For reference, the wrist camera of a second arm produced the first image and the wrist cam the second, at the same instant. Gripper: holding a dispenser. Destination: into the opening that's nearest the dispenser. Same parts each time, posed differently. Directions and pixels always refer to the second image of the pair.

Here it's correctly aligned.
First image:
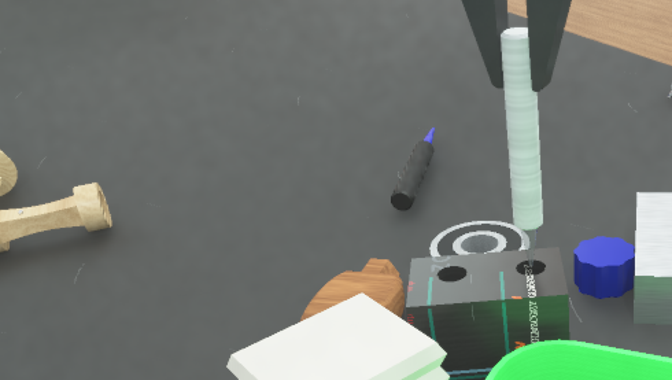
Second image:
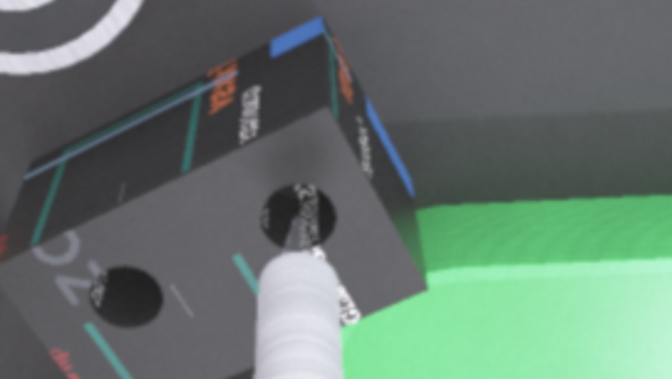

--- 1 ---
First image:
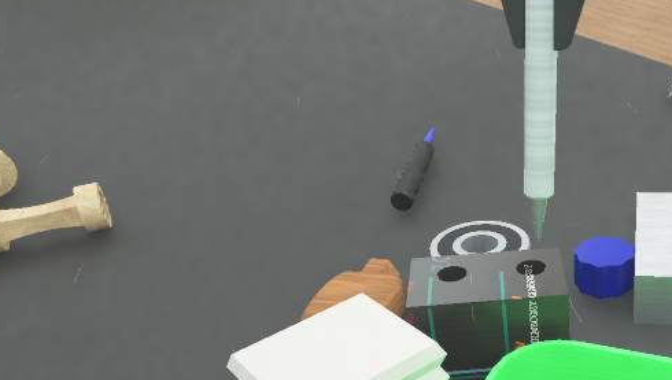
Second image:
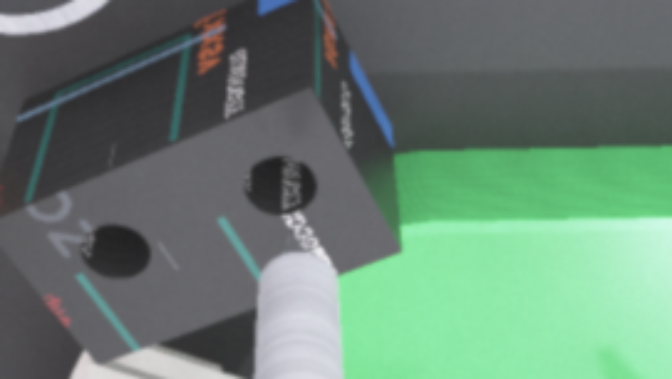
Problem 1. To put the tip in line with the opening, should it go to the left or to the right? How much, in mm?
2.8 mm left
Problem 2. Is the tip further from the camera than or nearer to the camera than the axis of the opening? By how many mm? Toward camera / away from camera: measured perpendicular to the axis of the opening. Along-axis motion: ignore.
1.7 mm nearer
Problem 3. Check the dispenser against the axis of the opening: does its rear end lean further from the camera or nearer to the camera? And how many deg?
8° nearer
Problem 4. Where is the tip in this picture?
(298, 221)
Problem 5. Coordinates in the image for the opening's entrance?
(280, 186)
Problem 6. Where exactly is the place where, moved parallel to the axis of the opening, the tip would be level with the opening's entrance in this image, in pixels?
(298, 177)
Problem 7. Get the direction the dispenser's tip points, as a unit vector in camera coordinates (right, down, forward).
[0.00, -0.51, 0.86]

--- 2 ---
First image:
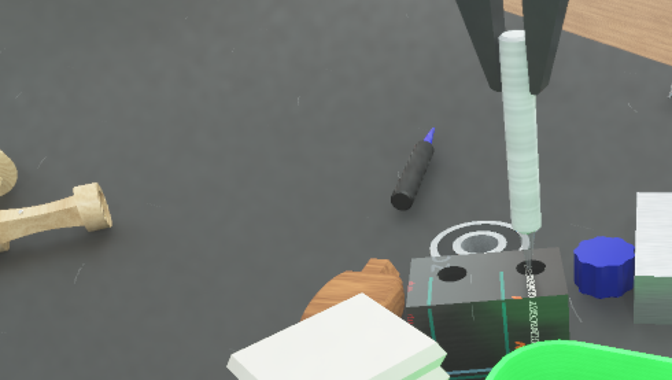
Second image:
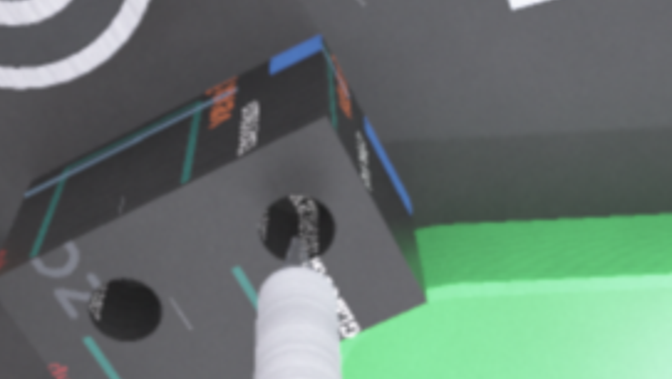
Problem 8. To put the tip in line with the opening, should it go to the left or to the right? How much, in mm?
0.1 mm right
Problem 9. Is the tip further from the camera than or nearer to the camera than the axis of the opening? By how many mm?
1.7 mm further
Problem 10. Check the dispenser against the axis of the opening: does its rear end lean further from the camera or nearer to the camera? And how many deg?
0°
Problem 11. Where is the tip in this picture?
(297, 240)
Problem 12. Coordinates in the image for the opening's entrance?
(297, 229)
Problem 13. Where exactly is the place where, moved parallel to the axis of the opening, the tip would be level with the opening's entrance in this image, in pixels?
(297, 239)
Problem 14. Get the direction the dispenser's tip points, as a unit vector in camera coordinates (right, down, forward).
[0.00, -0.47, 0.88]

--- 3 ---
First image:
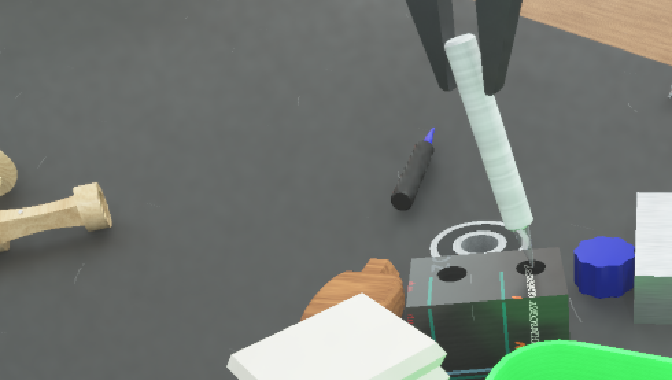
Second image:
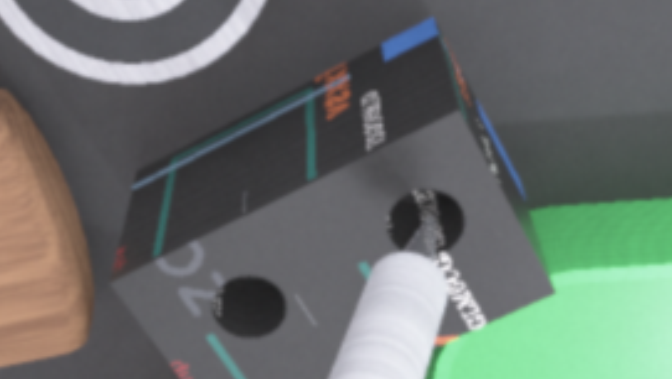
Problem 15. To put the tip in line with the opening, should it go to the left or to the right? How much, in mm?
0.8 mm left
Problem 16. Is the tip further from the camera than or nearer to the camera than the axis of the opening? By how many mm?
0.5 mm nearer
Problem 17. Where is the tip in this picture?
(431, 221)
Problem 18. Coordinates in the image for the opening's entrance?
(425, 223)
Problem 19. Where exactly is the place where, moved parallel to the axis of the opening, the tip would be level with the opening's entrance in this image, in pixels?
(430, 220)
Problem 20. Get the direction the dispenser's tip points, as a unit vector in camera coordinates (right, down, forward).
[0.25, -0.51, 0.82]

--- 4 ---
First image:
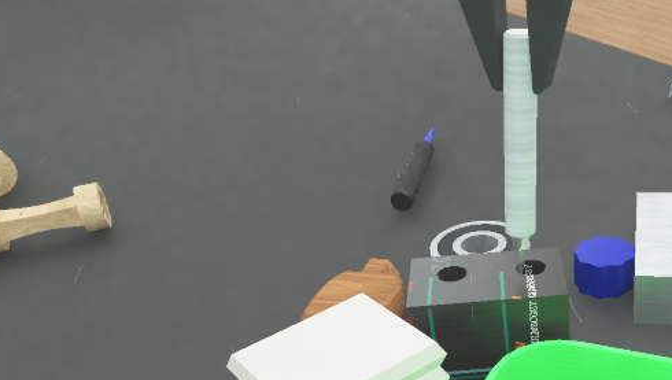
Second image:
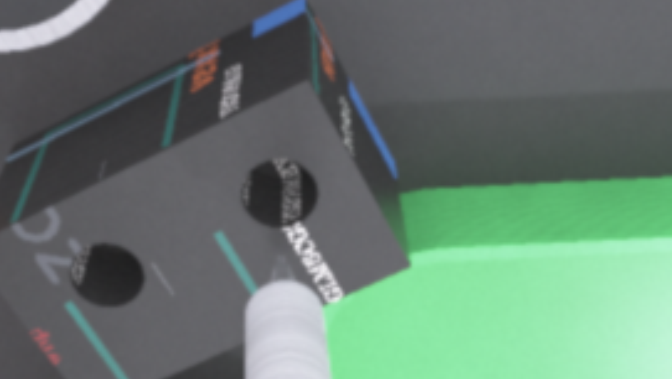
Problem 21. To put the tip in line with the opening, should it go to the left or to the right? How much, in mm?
0.4 mm left
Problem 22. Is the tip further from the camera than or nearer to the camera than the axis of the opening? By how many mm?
9.9 mm further
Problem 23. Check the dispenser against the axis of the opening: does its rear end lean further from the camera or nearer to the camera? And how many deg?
4° nearer
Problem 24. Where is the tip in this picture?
(281, 259)
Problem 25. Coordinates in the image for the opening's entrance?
(279, 194)
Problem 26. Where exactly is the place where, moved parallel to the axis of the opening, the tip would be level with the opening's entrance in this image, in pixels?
(281, 252)
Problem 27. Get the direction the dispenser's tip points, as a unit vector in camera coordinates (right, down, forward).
[-0.03, -0.43, 0.90]
